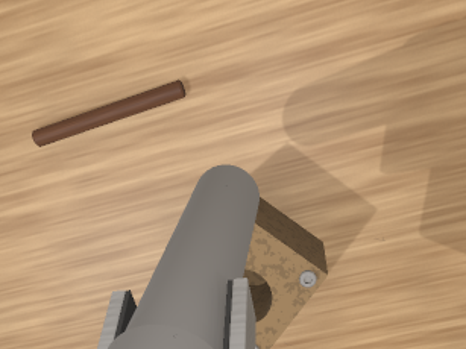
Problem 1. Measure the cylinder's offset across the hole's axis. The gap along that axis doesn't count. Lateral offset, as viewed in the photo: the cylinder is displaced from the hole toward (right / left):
Left

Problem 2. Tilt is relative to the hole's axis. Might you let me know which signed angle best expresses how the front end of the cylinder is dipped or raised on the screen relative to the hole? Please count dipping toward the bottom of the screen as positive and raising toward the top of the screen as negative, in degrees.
-12°

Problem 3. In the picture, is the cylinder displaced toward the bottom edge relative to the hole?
No

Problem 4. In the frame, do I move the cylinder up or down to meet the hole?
down

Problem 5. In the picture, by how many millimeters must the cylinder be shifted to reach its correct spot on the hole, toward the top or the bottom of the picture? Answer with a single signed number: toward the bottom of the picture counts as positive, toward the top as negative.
+41.5 mm
